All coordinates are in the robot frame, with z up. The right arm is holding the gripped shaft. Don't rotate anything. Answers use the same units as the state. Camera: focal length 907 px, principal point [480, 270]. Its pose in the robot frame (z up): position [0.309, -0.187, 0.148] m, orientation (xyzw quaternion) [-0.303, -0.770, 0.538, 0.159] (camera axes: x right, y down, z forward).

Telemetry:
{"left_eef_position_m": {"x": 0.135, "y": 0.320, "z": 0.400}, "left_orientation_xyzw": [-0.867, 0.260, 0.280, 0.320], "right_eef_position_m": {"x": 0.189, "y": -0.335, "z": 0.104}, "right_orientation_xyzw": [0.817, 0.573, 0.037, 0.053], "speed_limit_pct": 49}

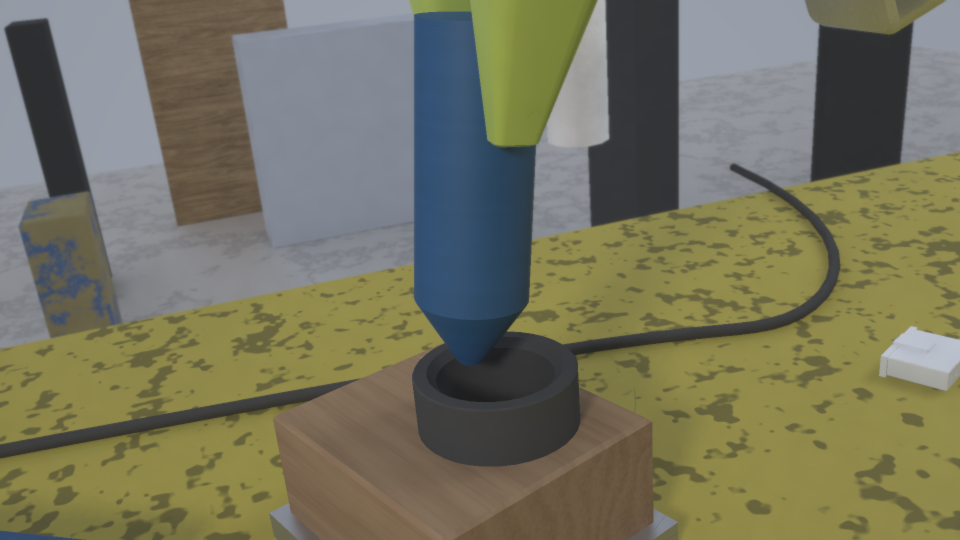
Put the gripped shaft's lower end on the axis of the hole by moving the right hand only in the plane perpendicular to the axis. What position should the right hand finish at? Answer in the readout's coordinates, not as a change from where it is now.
{"x": 0.187, "y": -0.329, "z": 0.104}
